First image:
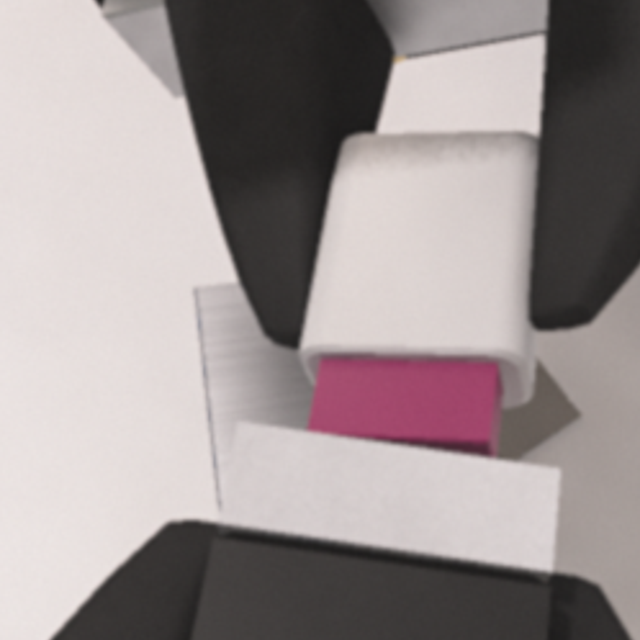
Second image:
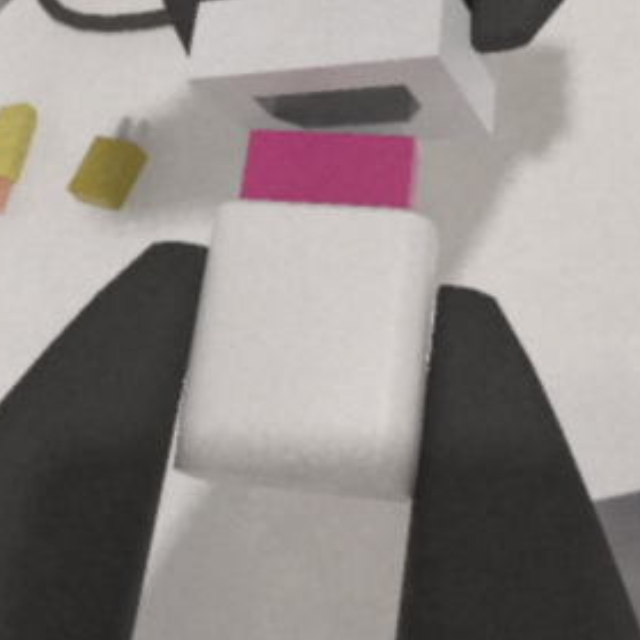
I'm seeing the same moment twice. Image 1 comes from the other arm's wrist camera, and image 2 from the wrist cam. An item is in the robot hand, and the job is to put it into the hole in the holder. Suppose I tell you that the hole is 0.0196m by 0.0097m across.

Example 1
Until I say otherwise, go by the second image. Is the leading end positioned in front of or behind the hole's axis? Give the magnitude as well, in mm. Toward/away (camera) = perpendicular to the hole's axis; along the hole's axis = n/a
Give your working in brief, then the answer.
The second image: leading end at (337, 148), hole at (341, 108)
The first image: leading end at (404, 458), hole at (393, 488)
Let g be the gap along the axis, d the offset away from the second image's camera, and s the offset to the right in the second image
s ≈ 0.1 mm
In the second image it looks 4.7 mm out along the axis: 0.91 g + 0.42 d = 4.7
In the first image it looks 3.3 mm out along the axis: 0.92 g - 0.35 d - 0.17 s = 3.3
Solving: g = 4.3 mm, d = 1.9 mm
=> 1.9 mm behind
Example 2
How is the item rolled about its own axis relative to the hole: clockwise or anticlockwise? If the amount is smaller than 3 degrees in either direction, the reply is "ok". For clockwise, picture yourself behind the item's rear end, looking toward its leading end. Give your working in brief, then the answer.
Across its leading end, its midline runs from (259, 144) to (418, 152)
Matched to the hole, that would run from (266, 152) to (414, 143)
So it's rolled about 14° clockwise
=> clockwise
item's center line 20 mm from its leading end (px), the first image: (427, 299)
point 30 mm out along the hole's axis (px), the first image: (428, 249)
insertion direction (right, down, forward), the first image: [-0.13, 0.89, -0.43]
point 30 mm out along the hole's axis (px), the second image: (310, 358)
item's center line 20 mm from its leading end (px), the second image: (316, 311)
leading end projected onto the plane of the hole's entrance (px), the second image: (341, 115)
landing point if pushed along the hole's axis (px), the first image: (399, 495)
